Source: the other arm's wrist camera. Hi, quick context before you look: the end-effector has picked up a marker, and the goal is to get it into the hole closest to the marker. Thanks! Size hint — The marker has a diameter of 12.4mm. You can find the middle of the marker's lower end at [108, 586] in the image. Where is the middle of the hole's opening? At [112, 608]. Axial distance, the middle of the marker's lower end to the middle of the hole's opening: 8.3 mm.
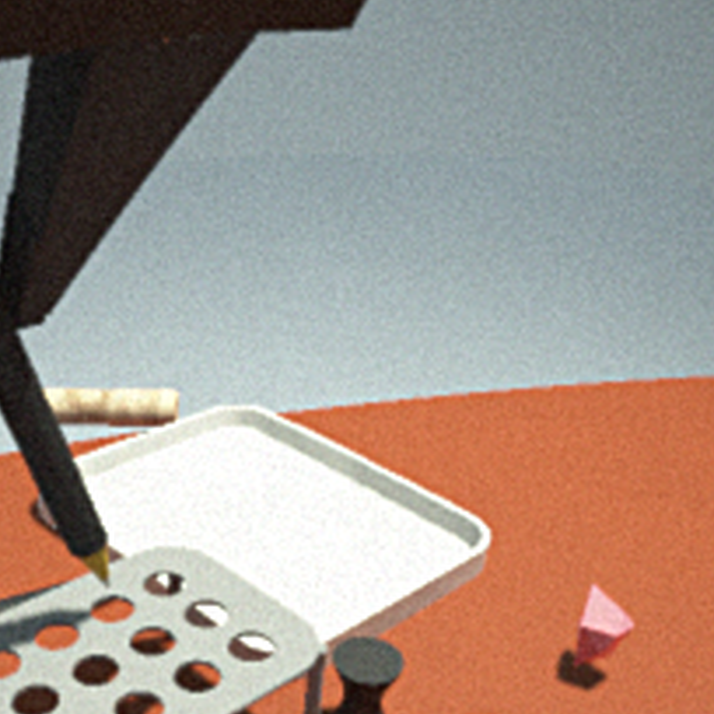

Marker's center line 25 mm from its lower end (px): [79, 525]
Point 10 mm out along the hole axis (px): [110, 581]
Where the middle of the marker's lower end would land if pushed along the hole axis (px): [110, 609]
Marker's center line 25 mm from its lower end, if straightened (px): [103, 514]

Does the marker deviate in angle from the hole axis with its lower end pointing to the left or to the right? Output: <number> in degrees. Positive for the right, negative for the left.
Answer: 16

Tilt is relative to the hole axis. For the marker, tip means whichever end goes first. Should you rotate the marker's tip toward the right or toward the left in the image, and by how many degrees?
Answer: Toward the left, 16°

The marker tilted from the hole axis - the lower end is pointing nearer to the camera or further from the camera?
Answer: Further

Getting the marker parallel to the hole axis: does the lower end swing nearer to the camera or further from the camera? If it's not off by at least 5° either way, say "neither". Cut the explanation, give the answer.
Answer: Nearer
